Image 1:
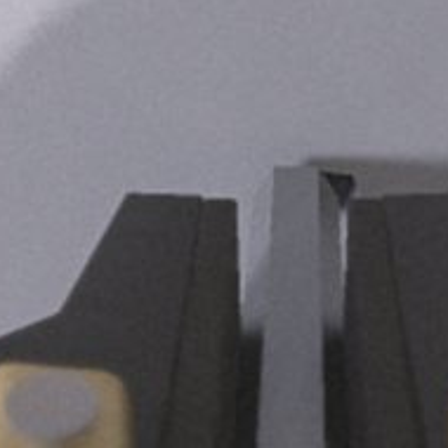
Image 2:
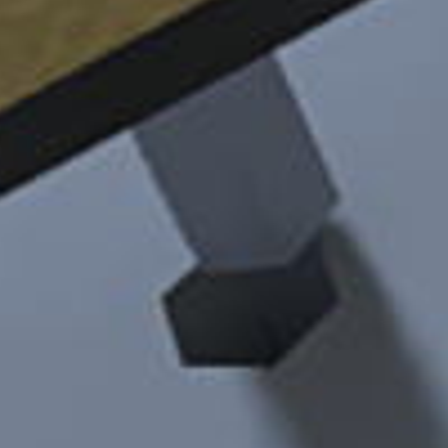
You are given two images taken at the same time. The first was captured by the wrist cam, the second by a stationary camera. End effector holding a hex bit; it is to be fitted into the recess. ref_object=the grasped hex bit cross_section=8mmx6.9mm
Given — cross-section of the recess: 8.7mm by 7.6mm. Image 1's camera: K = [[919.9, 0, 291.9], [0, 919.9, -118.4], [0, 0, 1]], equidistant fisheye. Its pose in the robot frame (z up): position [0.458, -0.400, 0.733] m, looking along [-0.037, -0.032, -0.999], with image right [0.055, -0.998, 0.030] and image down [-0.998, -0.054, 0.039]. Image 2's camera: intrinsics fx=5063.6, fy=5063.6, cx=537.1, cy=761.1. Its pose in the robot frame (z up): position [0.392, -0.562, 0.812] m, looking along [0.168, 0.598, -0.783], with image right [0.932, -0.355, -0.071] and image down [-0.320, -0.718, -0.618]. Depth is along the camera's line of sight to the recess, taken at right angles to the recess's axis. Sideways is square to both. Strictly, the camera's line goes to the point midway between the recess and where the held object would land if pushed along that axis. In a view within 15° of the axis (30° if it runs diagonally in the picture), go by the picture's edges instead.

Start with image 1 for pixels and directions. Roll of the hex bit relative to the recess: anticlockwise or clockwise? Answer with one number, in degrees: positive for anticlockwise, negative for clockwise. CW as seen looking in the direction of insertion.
9
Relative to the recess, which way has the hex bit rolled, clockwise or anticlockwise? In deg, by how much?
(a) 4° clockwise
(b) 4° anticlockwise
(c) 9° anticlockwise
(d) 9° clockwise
c
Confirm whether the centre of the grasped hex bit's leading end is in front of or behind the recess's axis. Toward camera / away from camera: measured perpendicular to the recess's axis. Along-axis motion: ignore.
in front
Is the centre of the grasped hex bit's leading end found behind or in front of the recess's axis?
in front
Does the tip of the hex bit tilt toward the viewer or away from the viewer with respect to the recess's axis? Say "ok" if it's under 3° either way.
ok
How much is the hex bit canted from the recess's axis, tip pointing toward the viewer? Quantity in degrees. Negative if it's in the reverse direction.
0
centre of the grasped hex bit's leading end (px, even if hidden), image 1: (295,194)
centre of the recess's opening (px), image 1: (323,204)
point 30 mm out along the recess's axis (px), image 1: (335,432)
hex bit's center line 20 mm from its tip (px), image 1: (293,334)
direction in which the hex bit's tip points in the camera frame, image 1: [0.01, -0.23, 0.97]
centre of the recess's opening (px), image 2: (249,300)
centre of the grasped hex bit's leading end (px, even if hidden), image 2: (259,215)
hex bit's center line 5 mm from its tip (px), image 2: (224,141)
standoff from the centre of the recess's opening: 1.7 mm
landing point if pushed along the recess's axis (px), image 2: (271,239)
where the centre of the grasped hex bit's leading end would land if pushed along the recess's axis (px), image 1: (295,185)
